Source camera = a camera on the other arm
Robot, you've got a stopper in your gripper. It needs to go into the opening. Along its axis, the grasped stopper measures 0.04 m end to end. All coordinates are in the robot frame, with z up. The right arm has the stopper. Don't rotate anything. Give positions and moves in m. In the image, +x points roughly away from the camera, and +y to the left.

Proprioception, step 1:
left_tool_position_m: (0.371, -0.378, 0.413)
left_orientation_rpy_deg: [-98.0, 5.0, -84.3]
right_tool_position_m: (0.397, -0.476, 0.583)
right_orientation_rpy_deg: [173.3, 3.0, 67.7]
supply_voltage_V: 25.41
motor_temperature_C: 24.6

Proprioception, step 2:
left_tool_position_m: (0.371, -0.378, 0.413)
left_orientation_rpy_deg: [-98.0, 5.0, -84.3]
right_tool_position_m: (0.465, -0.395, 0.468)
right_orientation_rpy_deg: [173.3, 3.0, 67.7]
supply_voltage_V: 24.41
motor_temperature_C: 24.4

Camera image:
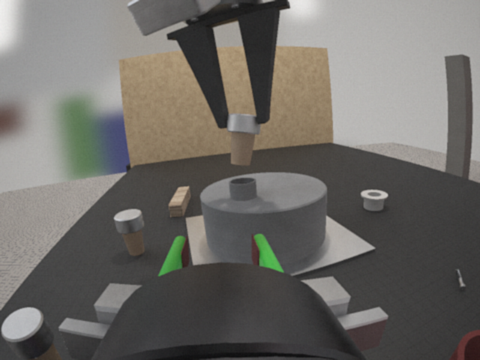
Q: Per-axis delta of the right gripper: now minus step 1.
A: (0.068, 0.081, -0.115)
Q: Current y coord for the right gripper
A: -0.395 m
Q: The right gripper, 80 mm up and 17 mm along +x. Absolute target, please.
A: (0.482, -0.395, 0.548)
